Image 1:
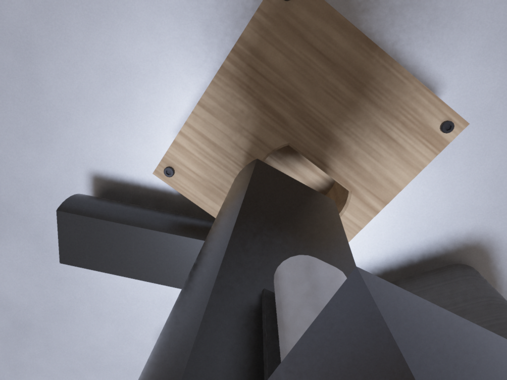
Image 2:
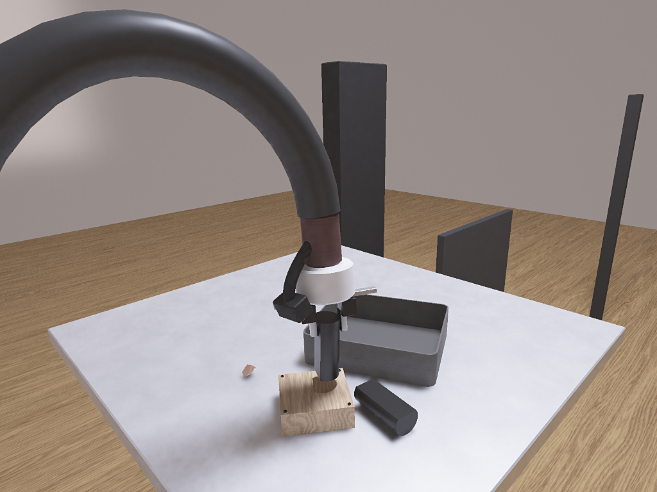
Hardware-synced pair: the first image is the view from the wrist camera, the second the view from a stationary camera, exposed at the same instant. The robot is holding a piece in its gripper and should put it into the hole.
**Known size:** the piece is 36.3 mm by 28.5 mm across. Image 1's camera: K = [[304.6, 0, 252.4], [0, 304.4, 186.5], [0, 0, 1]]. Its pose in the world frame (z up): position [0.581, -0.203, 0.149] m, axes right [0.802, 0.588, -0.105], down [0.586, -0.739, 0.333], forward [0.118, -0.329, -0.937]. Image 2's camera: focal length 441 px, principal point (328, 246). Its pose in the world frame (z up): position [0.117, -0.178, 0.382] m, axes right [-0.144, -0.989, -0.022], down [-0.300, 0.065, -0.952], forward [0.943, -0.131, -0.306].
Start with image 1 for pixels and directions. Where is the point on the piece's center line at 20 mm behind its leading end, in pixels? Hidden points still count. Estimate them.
(279, 233)

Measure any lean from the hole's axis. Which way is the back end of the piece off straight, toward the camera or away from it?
Away from the camera, by 2°.

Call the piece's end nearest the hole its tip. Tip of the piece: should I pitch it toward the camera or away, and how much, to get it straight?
Away, 2°

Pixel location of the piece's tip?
(280, 204)

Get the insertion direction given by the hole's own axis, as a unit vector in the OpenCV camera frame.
[0.11, -0.33, 0.94]

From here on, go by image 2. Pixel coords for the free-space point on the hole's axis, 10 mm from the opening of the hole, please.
(322, 377)

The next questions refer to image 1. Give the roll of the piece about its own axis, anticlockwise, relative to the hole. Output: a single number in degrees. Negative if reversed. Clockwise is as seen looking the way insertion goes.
8

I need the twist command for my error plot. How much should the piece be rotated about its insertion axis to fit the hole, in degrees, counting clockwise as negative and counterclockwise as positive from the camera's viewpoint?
-8°

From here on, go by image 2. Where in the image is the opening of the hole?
(322, 383)

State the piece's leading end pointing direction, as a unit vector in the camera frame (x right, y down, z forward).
[-0.01, 0.96, 0.28]

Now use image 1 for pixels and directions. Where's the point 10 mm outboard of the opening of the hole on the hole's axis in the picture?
(302, 199)

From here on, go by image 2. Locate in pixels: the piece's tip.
(324, 373)

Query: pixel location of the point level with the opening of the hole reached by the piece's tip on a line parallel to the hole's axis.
(325, 386)

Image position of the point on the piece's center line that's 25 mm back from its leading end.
(325, 356)

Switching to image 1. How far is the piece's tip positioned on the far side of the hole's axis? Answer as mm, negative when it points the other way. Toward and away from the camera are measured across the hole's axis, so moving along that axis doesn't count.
-2.6

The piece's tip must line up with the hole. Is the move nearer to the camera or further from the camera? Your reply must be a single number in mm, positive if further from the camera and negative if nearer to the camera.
2.6

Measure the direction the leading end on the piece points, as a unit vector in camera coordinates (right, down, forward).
[0.11, -0.37, 0.92]

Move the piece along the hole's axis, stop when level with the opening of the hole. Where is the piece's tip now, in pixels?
(281, 185)

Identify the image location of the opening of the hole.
(301, 190)

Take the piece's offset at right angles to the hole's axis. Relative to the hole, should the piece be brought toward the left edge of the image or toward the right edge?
It should be brought toward the right edge.

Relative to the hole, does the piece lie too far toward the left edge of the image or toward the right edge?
It lies too far toward the left edge.

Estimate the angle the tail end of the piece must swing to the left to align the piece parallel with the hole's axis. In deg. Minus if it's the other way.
-1

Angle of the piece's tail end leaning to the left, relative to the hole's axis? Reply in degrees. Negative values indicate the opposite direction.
1
